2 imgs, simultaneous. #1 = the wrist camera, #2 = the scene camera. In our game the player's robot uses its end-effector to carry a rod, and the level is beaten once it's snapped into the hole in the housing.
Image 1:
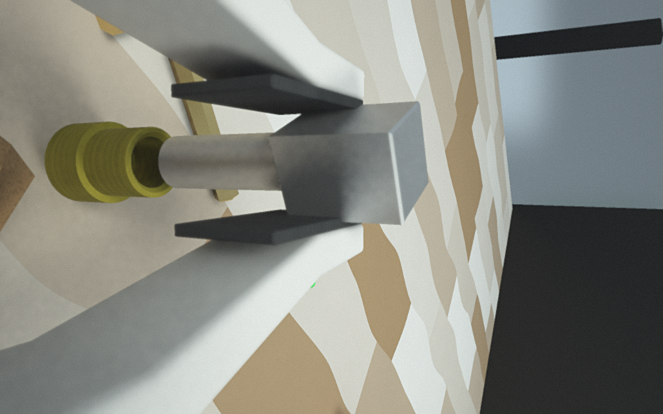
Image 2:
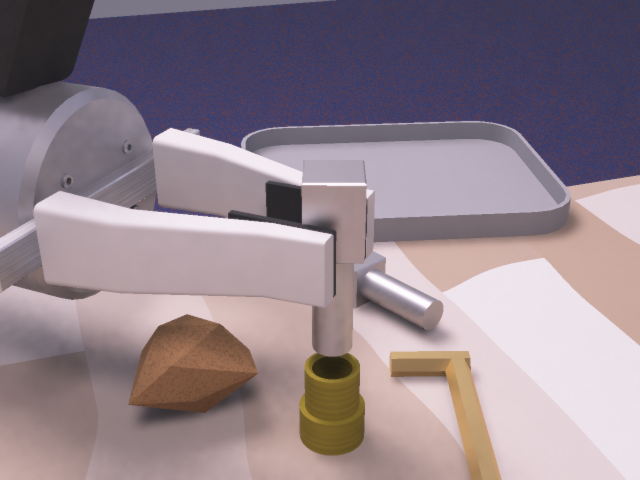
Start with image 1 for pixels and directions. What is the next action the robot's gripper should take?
It's lined up and straight, so guide it straight in.
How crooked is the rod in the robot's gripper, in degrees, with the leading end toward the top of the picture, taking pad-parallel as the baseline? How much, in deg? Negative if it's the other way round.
0
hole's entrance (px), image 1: (155, 162)
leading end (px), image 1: (178, 162)
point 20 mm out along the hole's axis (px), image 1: (213, 162)
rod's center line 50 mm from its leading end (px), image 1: (352, 161)
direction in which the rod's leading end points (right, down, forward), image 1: [-0.89, -0.04, 0.45]
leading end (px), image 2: (332, 344)
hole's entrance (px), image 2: (332, 365)
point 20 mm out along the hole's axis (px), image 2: (332, 315)
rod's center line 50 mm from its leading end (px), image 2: (333, 210)
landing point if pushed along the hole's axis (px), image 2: (332, 365)
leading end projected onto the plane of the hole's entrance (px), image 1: (155, 162)
